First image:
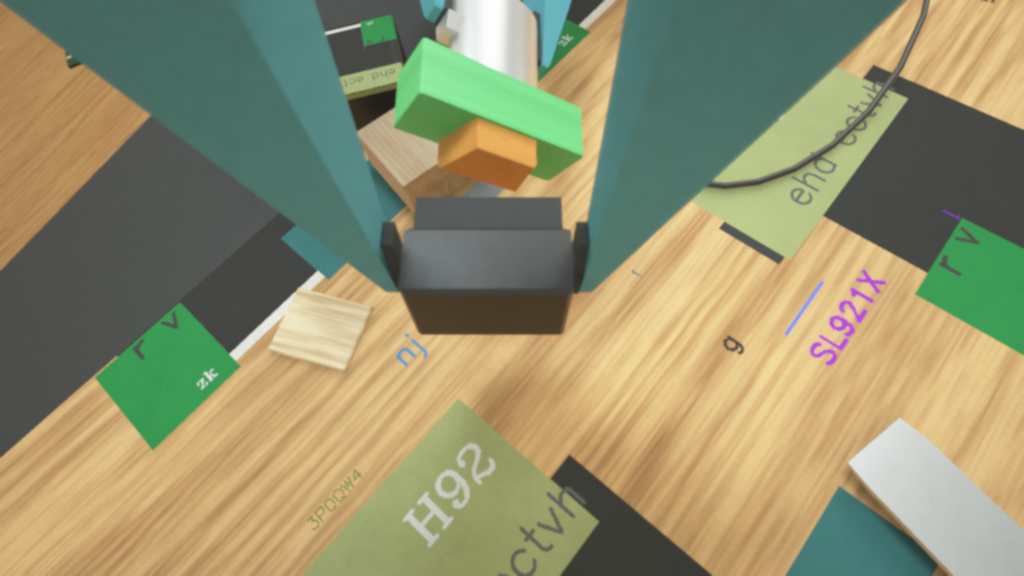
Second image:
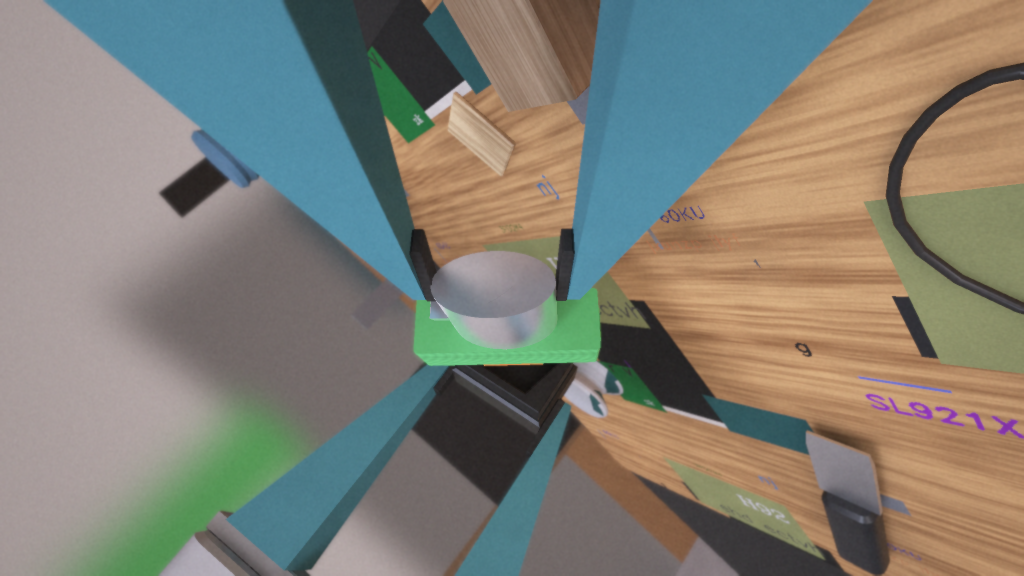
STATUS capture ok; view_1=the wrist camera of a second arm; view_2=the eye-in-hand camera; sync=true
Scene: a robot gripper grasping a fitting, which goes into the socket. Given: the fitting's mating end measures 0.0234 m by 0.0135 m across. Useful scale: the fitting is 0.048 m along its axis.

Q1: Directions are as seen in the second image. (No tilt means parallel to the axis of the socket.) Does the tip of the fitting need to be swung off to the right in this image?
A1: No.

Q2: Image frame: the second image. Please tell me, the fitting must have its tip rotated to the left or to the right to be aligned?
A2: To the left.

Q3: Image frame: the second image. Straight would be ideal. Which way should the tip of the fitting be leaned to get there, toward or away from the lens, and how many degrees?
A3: Toward the lens, 6.7°

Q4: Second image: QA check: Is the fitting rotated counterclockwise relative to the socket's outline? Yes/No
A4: Yes

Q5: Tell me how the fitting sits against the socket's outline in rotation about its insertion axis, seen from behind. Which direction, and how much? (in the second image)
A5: Counterclockwise, 33.5 degrees

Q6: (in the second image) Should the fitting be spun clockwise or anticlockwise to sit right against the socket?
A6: clockwise
